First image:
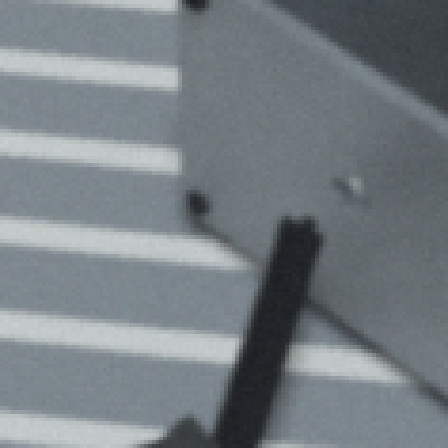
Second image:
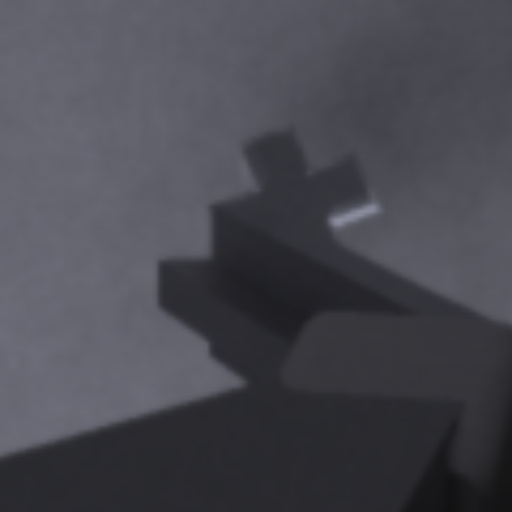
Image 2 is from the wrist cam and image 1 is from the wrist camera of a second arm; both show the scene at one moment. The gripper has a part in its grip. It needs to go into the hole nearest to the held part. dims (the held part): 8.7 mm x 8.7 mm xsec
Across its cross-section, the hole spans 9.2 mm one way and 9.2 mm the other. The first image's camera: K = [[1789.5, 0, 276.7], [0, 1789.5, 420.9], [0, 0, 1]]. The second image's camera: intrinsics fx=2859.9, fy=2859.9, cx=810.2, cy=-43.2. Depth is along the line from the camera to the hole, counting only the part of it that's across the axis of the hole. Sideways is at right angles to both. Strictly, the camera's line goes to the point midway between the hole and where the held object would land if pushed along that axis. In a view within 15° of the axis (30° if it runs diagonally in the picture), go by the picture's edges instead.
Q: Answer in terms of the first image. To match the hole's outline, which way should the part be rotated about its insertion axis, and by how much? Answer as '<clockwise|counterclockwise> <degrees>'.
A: counterclockwise 24

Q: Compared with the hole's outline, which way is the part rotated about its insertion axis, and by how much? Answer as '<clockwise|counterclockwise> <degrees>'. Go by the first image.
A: clockwise 24

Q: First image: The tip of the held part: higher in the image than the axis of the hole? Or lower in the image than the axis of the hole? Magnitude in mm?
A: Higher, 1.3 mm

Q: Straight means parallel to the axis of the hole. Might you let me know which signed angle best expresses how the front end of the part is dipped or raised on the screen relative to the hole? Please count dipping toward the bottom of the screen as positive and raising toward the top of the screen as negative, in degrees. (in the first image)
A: -25°

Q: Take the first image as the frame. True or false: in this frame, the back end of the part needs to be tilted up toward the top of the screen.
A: True

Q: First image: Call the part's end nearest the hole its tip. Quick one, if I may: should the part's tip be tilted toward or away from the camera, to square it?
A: Toward

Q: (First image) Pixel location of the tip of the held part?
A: (302, 228)

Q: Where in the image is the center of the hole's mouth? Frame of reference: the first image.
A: (350, 195)

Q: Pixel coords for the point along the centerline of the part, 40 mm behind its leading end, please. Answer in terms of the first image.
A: (247, 401)

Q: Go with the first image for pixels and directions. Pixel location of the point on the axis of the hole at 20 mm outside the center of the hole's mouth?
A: (280, 255)

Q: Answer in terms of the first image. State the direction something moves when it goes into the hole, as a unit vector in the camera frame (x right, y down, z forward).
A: [0.66, -0.61, 0.43]

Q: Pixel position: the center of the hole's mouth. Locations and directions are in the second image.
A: (292, 208)

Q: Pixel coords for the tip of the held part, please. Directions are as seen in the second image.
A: (232, 279)

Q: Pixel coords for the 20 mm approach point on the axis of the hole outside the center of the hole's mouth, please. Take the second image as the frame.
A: (229, 318)

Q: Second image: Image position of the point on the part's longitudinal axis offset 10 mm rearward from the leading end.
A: (281, 308)

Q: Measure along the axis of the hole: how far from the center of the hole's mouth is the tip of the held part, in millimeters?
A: 12.4 mm

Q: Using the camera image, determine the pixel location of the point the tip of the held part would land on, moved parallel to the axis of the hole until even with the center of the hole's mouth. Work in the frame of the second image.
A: (271, 213)

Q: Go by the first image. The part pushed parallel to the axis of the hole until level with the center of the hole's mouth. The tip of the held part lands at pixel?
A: (344, 191)
